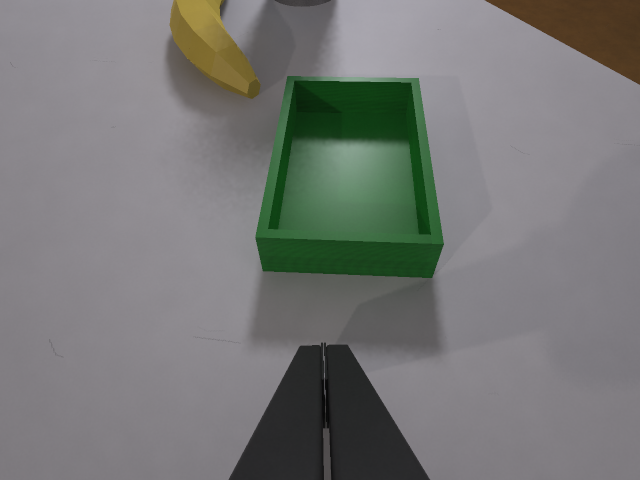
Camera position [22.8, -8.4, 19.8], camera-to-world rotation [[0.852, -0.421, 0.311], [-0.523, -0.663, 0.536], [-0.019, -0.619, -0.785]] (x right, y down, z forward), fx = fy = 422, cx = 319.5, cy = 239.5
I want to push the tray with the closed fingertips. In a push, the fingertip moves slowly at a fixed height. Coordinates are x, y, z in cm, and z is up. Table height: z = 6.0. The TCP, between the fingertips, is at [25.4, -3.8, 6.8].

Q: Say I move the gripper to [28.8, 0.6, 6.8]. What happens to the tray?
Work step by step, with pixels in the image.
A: The push goes from [324, 363] to [338, 229].
In the image, it goes mostly up.
The center of mass is at [349, 169].
The push's line passes through the center of mass.
Pushing up, through the center of mass, slides it with almost no turn.
Answer: It slides along with almost no turn.

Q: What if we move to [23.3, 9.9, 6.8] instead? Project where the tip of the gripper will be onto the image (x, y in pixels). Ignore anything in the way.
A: [135, 150]
